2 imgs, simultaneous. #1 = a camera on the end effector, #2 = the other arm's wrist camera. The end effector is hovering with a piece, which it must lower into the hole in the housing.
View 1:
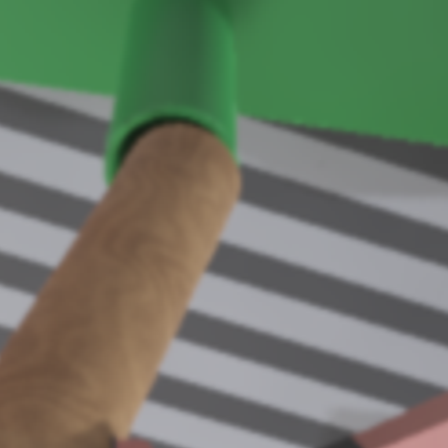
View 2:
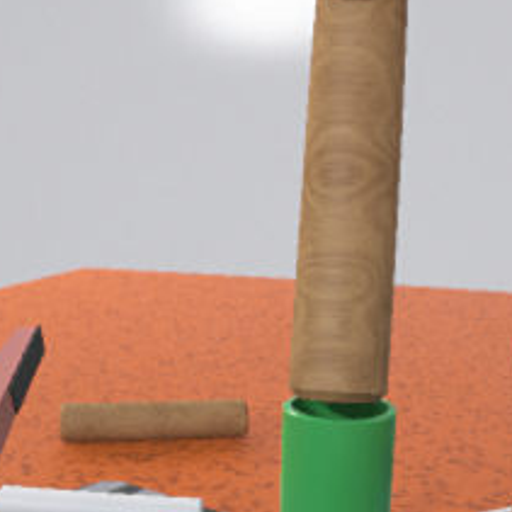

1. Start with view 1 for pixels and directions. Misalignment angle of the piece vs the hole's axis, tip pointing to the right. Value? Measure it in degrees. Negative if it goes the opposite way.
12
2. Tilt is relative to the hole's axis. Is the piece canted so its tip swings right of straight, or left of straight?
Right
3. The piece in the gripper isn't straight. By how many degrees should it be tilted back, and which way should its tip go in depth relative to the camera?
2°, tip away from the camera
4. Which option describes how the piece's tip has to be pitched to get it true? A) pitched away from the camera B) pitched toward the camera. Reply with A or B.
A
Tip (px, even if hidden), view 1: (185, 175)
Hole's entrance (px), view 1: (170, 170)
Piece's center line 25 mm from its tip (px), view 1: (145, 247)
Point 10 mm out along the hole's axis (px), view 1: (168, 196)
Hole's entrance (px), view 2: (340, 405)
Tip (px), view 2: (337, 400)
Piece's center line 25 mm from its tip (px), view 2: (346, 262)
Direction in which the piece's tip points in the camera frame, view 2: [-0.06, 1.00, -0.04]
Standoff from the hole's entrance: 2 mm
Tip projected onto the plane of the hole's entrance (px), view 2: (337, 408)
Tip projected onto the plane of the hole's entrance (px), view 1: (185, 170)
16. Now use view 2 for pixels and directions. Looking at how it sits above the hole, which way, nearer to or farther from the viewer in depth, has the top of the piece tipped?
Away from the viewer
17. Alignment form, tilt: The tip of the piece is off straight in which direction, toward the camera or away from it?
The tip is off straight by 12° toward the camera.
